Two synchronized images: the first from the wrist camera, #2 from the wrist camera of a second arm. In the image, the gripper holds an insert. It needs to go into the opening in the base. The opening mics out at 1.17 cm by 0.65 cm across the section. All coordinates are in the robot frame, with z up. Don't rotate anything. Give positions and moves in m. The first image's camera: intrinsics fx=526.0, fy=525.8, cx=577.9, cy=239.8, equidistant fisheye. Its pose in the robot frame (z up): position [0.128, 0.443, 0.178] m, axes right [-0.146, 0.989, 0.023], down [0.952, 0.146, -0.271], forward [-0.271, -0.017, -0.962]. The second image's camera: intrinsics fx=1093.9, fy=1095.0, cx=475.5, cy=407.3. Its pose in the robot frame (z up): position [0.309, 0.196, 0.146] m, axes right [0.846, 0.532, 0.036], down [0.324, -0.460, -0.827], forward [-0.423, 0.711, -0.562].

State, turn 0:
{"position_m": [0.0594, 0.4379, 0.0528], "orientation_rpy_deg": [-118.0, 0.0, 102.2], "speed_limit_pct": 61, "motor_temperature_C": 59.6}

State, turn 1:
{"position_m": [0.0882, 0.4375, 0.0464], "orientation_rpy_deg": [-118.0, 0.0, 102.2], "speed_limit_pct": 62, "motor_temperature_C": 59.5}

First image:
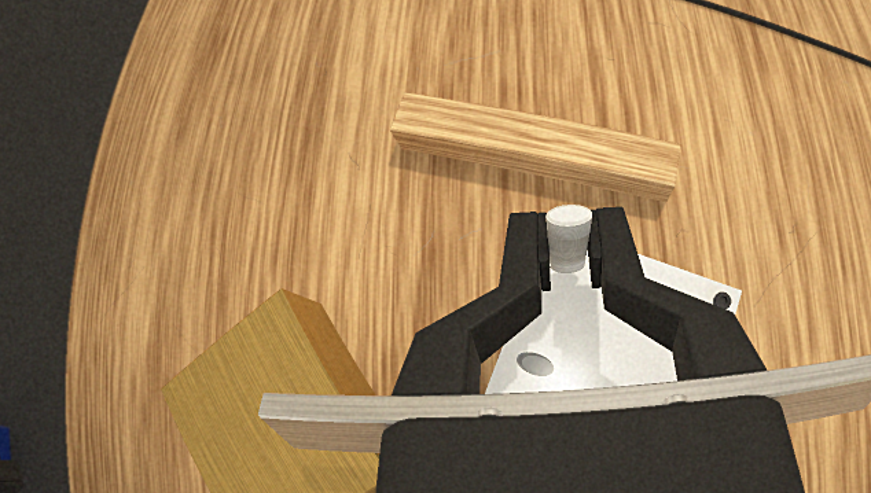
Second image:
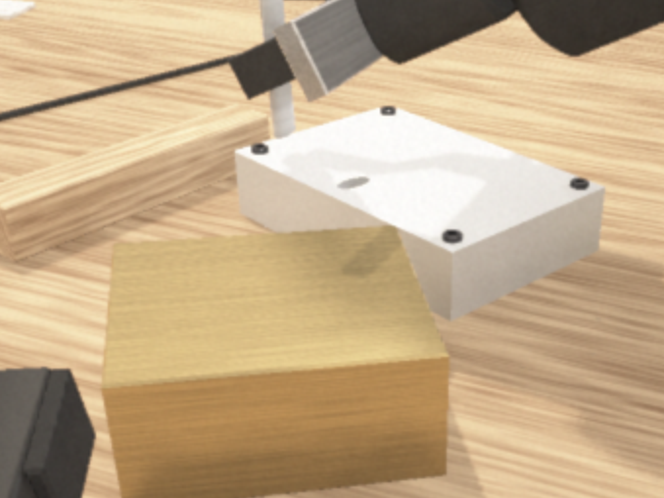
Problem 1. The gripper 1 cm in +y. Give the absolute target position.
[0.0882, 0.4475, 0.0464]
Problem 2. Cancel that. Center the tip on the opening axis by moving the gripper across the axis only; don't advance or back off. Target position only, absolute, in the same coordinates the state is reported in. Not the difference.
[0.1180, 0.4324, 0.0464]
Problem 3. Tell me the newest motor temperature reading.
59.5 C
